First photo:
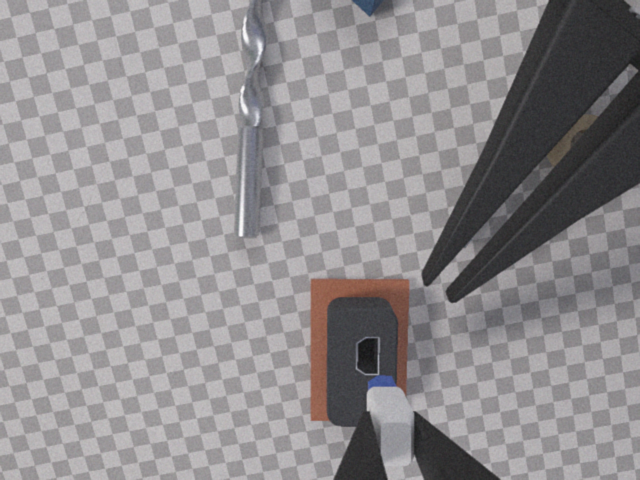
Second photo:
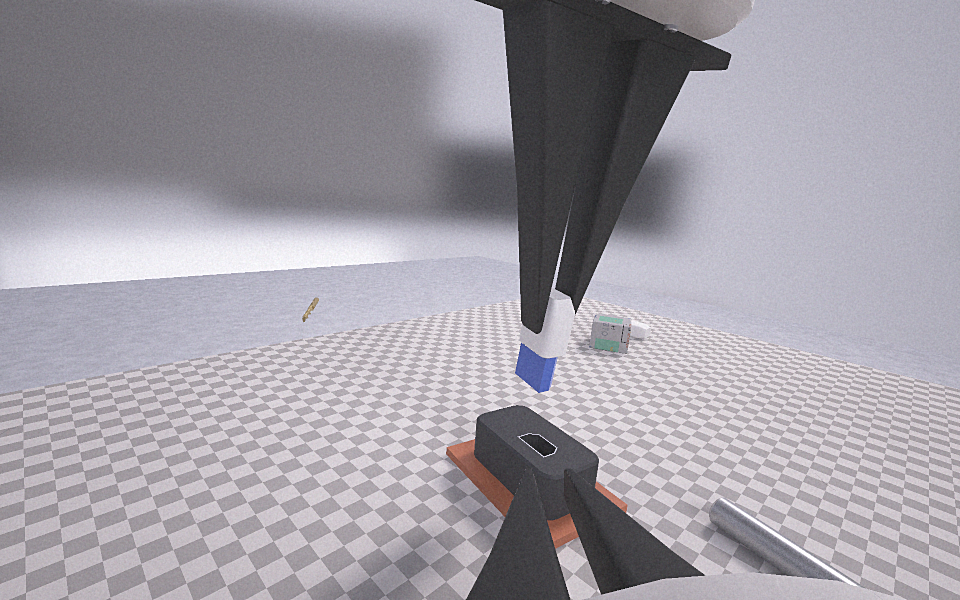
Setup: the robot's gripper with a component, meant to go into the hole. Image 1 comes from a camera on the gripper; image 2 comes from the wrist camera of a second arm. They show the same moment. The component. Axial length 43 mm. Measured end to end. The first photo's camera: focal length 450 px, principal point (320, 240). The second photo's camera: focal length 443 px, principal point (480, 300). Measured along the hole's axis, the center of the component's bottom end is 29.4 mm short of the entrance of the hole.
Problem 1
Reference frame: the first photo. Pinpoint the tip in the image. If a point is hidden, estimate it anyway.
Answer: (379, 396)
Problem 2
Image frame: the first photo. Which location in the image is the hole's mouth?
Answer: (367, 356)
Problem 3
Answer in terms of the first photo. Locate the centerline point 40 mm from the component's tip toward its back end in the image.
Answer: (394, 440)
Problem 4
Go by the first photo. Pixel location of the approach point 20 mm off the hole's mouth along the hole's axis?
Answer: (372, 374)
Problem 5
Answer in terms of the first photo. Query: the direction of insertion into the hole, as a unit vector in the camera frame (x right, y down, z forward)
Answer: [0.01, -0.14, 0.99]
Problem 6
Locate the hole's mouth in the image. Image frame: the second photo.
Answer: (539, 443)
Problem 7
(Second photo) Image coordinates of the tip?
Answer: (534, 381)
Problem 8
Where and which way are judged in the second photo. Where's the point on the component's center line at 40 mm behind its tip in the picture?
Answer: (552, 299)
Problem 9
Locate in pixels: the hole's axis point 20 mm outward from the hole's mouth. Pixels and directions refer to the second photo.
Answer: (543, 404)
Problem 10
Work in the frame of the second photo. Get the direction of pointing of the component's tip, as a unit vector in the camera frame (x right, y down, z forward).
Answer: [-0.14, 0.93, 0.35]
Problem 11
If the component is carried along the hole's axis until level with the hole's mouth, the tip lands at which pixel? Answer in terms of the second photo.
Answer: (528, 439)
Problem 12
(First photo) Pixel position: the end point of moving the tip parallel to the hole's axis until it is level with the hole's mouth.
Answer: (372, 366)
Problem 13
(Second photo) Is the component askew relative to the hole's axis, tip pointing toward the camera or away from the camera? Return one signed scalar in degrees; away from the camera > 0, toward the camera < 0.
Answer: 6
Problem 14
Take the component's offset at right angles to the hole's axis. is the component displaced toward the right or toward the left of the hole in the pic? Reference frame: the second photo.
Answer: toward the left
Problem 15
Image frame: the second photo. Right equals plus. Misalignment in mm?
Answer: -5.2 mm
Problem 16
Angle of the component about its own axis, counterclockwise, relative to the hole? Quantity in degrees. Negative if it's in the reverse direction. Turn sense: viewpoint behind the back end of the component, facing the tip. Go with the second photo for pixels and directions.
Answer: 0
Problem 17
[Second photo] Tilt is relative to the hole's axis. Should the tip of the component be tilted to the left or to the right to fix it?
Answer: The tip should be tilted to the right.
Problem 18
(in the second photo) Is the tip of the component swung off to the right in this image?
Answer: No.
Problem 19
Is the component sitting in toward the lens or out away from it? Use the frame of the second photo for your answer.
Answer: out
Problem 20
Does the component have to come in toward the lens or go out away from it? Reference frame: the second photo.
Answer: in
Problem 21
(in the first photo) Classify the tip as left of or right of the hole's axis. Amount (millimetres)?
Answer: right, 0.9 mm
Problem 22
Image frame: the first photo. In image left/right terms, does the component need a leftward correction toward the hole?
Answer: Yes
